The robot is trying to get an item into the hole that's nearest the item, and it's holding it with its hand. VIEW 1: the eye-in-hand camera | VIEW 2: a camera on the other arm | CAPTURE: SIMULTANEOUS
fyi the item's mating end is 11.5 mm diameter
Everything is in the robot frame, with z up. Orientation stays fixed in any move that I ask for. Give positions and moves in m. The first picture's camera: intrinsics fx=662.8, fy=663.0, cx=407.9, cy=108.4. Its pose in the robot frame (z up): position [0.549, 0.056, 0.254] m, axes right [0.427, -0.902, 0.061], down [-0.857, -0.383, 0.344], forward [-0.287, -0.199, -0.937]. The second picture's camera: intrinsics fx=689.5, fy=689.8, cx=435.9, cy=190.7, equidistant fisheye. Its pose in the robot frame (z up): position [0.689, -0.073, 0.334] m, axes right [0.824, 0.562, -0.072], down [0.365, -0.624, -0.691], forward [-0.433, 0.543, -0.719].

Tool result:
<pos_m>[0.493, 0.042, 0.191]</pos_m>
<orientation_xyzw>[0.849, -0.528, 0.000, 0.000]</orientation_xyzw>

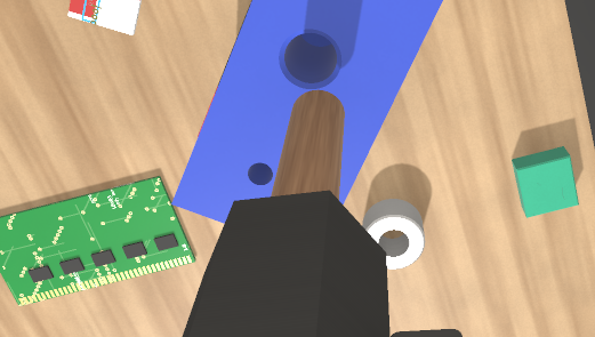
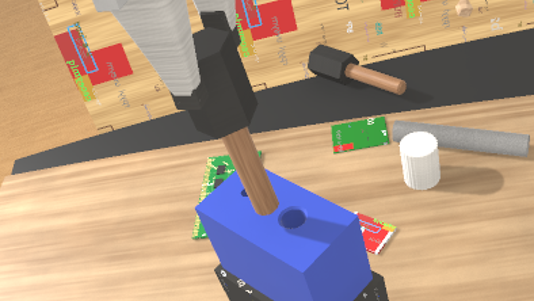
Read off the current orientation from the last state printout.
[0.849, -0.528, 0.000, 0.000]
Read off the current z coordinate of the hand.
0.191
